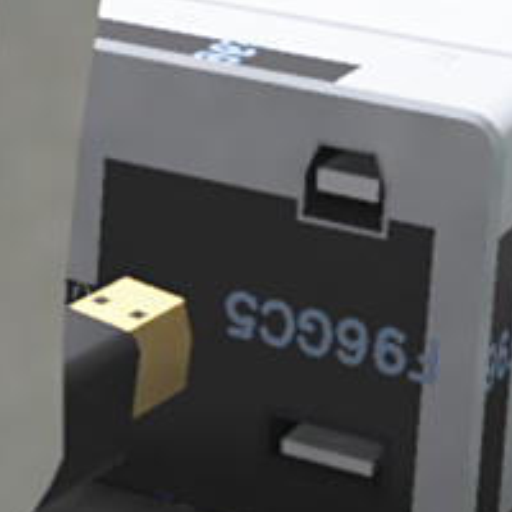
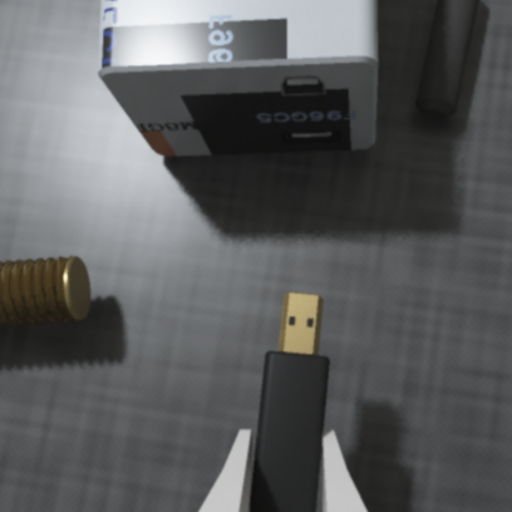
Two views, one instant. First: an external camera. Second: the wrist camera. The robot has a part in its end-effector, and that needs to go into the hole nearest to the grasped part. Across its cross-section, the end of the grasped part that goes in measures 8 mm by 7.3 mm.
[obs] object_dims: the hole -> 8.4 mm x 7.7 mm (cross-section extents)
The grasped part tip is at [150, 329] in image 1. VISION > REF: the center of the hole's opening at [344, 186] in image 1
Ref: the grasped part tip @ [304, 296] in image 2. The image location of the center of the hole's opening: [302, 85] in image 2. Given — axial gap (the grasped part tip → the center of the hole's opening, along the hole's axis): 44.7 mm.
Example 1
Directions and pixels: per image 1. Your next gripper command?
Tilt the part's tail end 6.0° right, pivoting on its tip. Turn it 4.5° counterclockwise, as seen from its tail end. Shift the part 1 mm up in the image. Then slide it straight in.

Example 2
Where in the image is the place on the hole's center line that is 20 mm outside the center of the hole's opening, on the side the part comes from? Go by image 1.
[266, 241]

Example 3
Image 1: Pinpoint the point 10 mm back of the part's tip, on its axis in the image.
[84, 365]

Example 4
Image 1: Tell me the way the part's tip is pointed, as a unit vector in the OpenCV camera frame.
[0.56, -0.08, 0.82]

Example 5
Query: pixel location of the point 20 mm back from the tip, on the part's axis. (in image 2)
[294, 396]

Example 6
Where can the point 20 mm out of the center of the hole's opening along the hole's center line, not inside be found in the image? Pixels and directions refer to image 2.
[303, 176]

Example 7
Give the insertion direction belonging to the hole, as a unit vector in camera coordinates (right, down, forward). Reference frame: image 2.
[0.00, -0.98, 0.18]

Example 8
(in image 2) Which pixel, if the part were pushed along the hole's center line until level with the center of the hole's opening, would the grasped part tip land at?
[302, 86]

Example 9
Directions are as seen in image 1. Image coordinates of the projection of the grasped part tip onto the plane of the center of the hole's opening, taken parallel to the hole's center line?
[344, 193]

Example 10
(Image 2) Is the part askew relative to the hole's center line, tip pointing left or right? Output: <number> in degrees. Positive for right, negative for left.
+5.9

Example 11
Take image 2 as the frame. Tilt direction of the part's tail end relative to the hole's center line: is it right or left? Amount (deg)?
Left, 5.9°
